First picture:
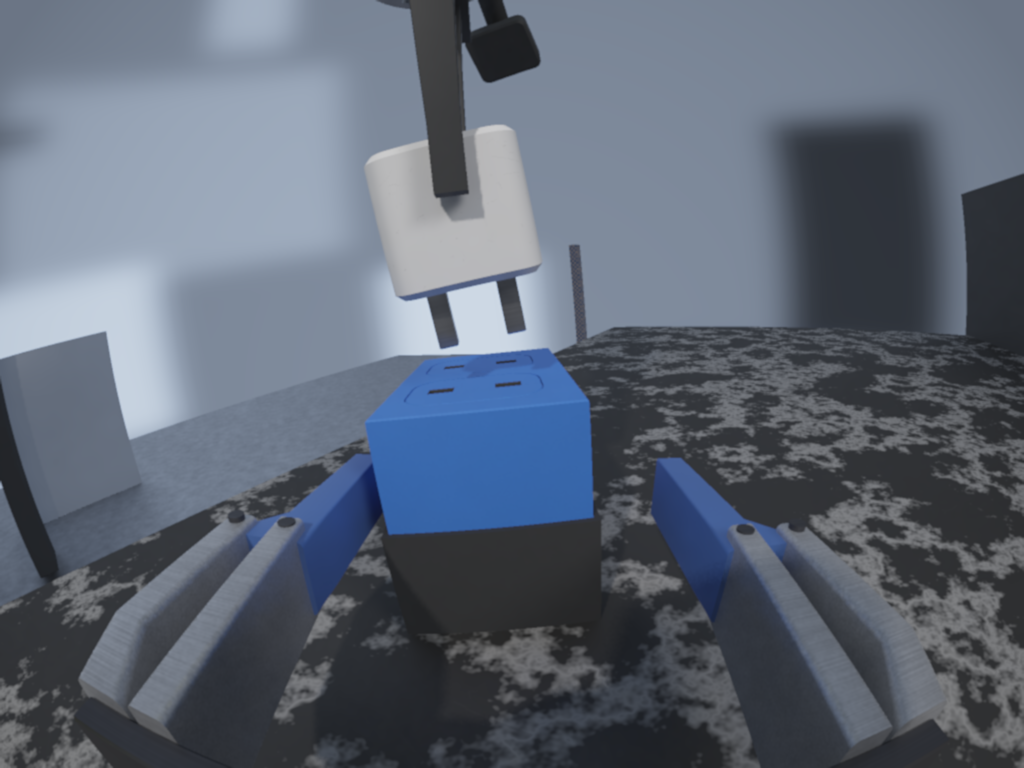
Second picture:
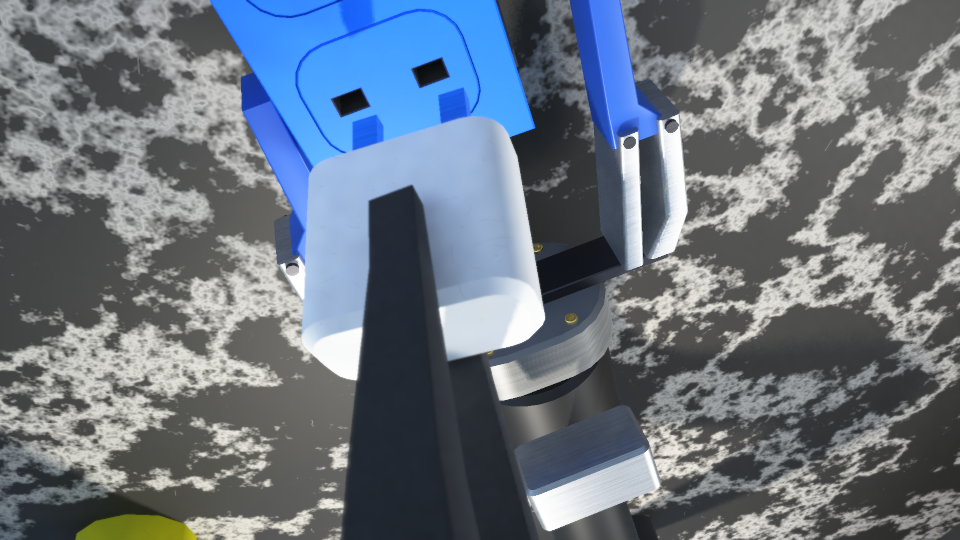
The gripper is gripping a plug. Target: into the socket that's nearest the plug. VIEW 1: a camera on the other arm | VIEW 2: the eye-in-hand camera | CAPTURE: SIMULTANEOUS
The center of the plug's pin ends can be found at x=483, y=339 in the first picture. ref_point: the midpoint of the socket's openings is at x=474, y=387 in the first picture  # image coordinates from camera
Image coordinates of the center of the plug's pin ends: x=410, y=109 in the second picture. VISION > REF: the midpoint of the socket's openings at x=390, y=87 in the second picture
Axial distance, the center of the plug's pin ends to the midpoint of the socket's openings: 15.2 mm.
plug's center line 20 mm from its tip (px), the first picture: x=469, y=278
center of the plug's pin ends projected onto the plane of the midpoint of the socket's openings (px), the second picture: x=404, y=76
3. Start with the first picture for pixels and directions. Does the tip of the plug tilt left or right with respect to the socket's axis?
right
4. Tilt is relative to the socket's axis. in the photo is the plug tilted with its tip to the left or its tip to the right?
right
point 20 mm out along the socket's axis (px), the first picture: x=467, y=326
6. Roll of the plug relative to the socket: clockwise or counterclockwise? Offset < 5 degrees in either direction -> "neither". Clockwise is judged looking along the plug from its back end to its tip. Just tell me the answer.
neither
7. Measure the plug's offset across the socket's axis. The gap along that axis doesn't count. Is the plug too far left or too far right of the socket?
right
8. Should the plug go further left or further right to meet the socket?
left
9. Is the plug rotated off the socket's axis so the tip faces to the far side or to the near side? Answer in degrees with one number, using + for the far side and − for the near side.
7.9
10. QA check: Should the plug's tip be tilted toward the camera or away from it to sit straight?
The tip should be tilted 7.9° toward the camera.
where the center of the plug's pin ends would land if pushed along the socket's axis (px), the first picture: x=488, y=385
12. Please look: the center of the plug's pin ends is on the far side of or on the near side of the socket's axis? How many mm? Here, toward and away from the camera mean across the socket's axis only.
1 mm to the far side
